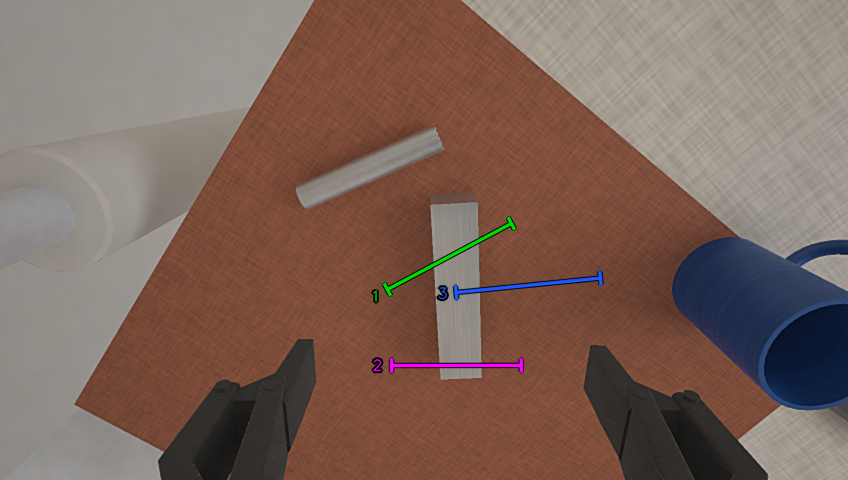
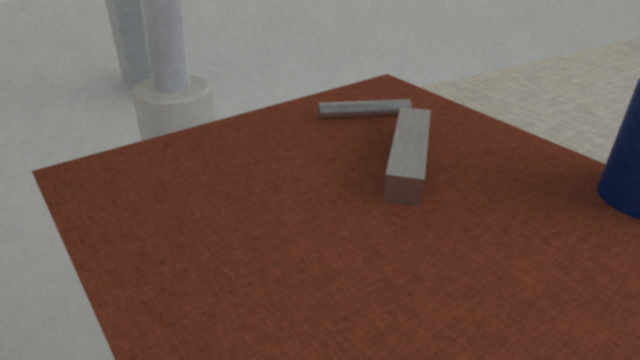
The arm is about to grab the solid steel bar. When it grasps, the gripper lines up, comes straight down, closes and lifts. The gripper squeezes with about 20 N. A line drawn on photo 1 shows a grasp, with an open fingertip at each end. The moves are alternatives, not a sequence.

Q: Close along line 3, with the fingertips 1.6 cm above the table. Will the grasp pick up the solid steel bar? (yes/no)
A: no

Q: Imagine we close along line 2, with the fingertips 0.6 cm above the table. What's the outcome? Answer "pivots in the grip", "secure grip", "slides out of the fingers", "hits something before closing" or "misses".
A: pivots in the grip
